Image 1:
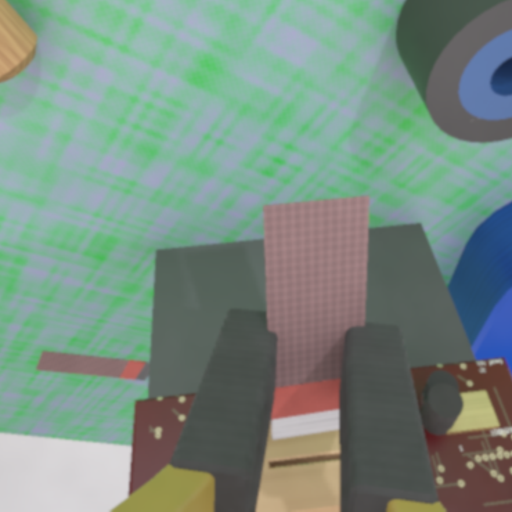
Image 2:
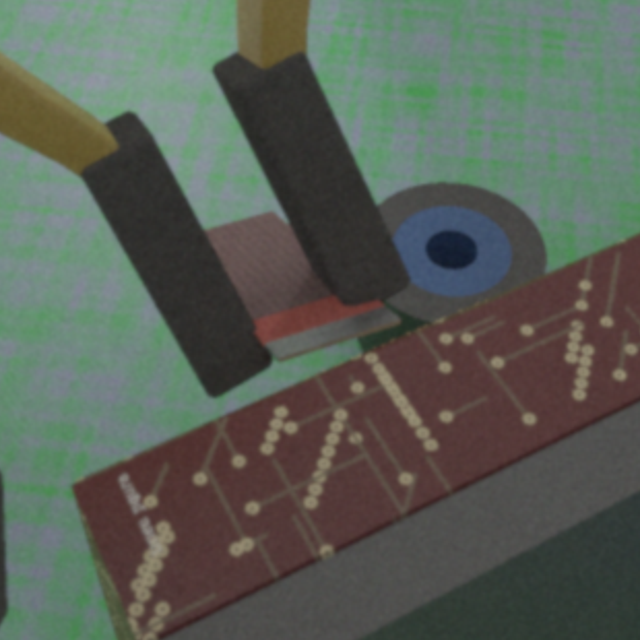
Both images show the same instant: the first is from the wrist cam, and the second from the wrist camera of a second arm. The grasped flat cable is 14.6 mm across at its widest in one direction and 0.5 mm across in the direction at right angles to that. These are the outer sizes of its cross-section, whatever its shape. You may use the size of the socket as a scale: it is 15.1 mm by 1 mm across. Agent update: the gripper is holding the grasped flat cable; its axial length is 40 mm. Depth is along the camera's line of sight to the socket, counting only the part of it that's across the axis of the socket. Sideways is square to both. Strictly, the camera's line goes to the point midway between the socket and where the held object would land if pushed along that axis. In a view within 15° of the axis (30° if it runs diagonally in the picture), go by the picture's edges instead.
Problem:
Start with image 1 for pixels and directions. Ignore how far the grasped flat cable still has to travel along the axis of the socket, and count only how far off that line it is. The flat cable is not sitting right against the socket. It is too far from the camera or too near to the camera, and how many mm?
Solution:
Too far from the camera, by 1.7 mm.

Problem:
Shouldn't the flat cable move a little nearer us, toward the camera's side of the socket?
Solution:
Yes

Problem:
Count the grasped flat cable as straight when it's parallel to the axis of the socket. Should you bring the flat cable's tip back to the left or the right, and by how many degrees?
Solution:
The left, 5°

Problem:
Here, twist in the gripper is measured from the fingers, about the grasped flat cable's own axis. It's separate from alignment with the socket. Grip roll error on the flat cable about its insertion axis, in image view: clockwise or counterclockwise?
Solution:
counterclockwise

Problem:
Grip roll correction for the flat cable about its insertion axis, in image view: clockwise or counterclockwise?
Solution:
clockwise

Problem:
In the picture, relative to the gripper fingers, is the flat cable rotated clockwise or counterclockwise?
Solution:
It's rotated counterclockwise.

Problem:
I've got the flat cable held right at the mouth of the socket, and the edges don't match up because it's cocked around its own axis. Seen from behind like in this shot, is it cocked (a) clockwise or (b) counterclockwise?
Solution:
b

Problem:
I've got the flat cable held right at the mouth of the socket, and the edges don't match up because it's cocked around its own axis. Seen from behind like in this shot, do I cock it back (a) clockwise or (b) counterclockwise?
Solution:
a

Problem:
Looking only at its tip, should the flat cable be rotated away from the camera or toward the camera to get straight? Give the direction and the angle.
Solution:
Away from the camera, 25°
